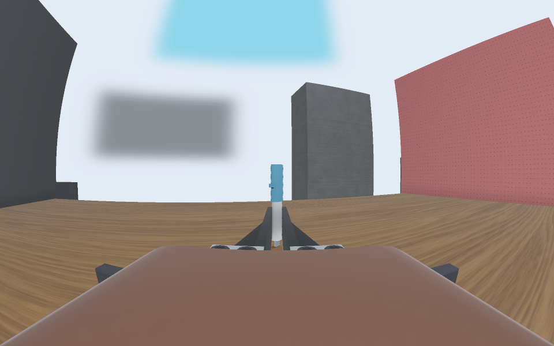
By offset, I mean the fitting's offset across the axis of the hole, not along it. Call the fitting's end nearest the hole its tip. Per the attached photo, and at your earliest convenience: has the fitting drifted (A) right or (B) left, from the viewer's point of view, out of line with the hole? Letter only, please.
A

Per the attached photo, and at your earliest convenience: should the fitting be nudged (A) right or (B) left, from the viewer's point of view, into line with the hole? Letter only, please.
B
